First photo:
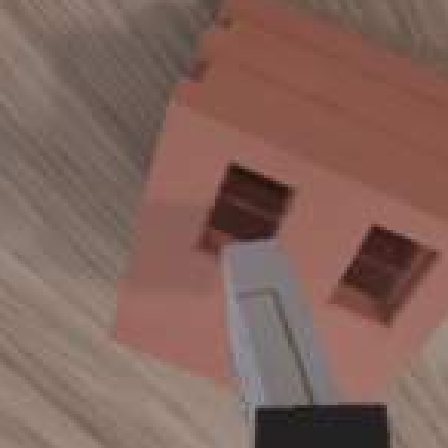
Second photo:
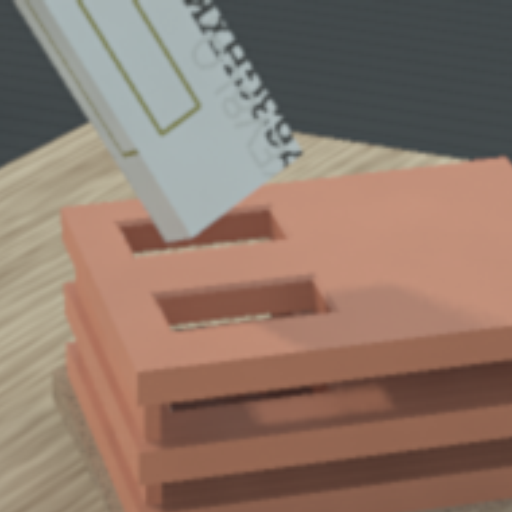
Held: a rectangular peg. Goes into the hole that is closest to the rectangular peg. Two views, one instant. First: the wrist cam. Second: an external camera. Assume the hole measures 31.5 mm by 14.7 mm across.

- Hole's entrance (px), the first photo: (242, 222)
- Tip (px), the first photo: (256, 302)
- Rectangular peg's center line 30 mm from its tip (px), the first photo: (283, 389)
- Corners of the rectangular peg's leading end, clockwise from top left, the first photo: (222, 245), (281, 238), (287, 354), (232, 362)
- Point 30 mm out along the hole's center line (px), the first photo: (195, 331)
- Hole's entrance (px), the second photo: (244, 302)
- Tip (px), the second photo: (234, 198)
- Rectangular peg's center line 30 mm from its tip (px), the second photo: (151, 62)
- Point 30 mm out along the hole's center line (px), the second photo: (244, 157)
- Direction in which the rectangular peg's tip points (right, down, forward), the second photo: [0.53, 0.80, 0.29]
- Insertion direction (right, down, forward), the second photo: [0.01, 0.82, 0.57]
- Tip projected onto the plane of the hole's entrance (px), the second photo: (234, 280)
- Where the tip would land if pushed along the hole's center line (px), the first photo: (280, 239)

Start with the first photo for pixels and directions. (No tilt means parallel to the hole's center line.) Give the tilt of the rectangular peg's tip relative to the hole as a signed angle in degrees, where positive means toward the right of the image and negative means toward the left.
-20°

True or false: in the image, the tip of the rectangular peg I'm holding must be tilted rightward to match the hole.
True

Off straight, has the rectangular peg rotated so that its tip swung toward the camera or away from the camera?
Away from the camera

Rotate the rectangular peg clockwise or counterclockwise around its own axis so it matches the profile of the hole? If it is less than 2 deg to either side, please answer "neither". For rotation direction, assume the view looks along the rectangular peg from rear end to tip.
Clockwise

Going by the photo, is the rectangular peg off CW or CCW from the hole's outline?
It's off 20° CCW.

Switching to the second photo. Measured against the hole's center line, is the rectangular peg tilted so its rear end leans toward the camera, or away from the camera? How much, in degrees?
Away, 14 deg

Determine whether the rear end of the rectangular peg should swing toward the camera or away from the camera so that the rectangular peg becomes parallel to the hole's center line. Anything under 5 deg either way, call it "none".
Toward
